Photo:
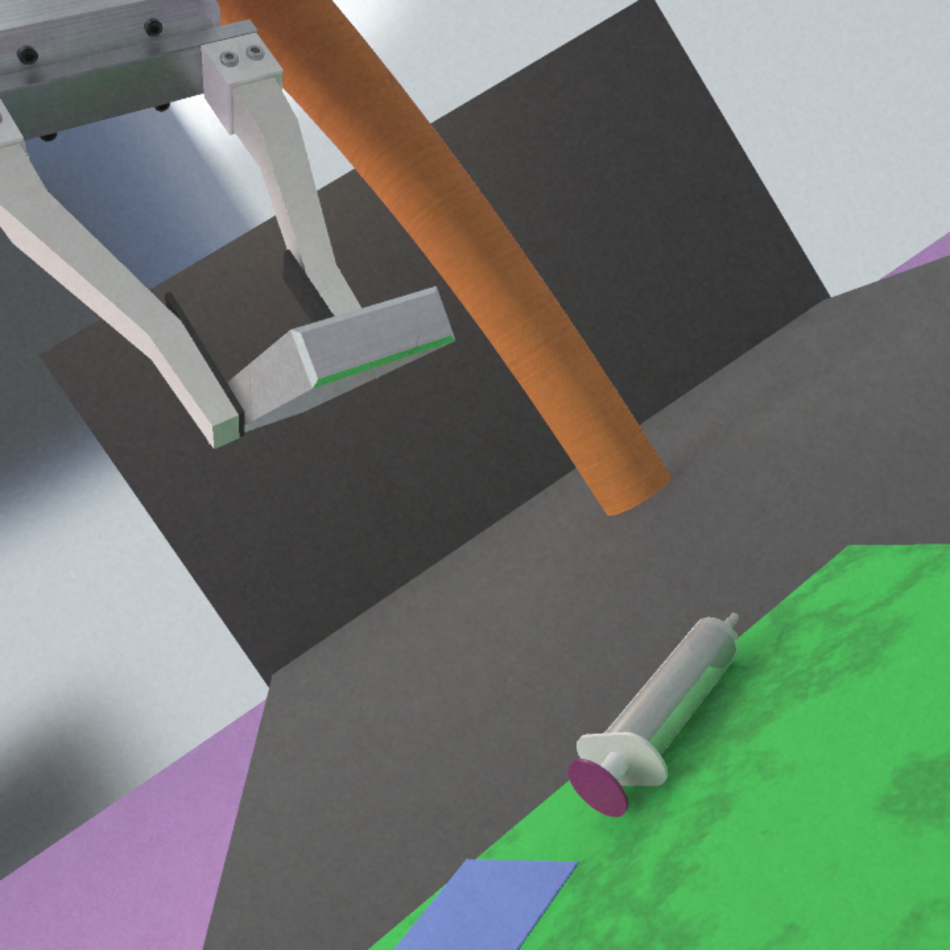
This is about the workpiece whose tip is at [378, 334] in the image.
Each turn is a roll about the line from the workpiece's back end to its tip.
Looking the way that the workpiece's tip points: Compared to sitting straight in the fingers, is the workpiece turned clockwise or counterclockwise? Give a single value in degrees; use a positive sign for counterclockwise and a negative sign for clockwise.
5
